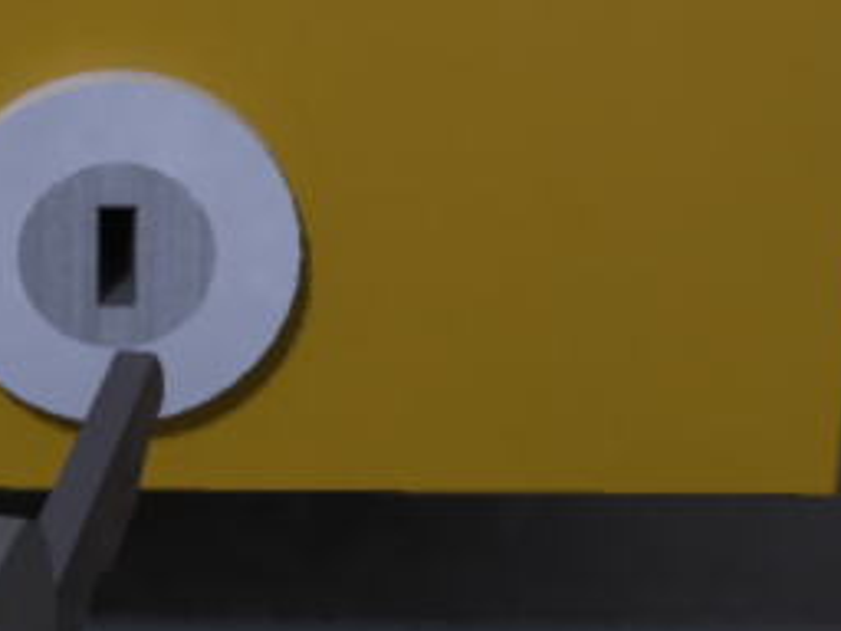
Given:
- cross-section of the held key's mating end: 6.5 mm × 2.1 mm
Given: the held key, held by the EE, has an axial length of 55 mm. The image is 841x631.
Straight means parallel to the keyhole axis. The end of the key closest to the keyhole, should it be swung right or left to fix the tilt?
It should be swung left.
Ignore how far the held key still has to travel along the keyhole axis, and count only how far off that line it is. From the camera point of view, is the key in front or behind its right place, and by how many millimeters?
In front, 2.6 mm
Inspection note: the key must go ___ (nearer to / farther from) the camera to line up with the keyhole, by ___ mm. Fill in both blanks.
Farther from, 2.6 mm
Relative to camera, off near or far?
Near
